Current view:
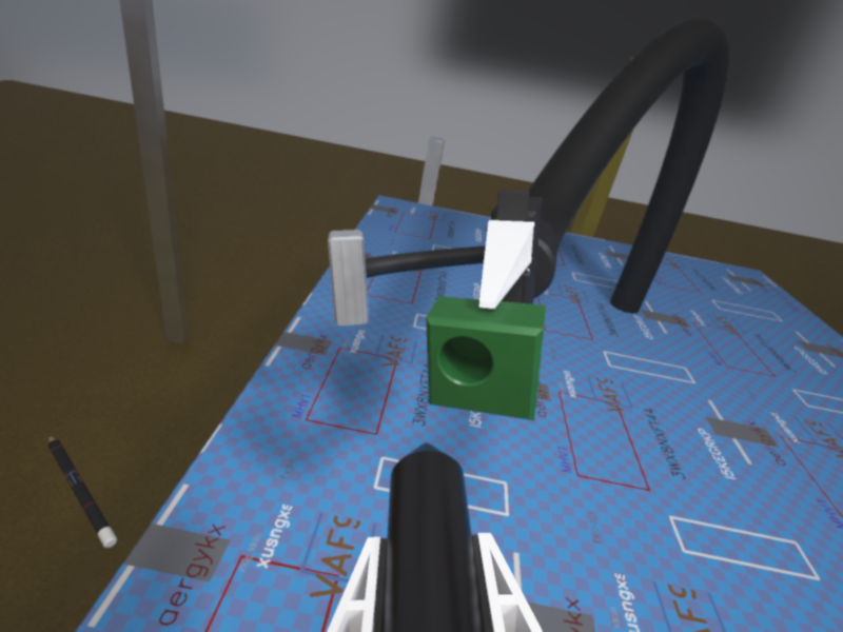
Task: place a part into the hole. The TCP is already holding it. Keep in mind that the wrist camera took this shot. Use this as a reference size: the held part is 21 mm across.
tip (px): (426, 448)
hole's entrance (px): (465, 361)
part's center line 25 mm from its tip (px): (428, 515)
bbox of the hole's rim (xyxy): [439, 337, 491, 384]
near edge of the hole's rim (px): (473, 340)
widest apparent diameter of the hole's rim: 54 px
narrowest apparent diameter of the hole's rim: 45 px
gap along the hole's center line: 60.3 mm
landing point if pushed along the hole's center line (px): (466, 350)
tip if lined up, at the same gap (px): (425, 461)
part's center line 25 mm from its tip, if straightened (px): (399, 512)
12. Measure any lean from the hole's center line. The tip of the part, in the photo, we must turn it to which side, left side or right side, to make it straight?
right
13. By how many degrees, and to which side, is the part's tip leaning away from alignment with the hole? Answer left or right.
17 degrees, left
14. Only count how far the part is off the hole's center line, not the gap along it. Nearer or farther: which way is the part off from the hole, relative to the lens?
Nearer
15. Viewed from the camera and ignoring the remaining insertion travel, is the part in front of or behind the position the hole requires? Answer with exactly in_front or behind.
in_front
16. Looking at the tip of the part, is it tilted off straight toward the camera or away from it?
Away
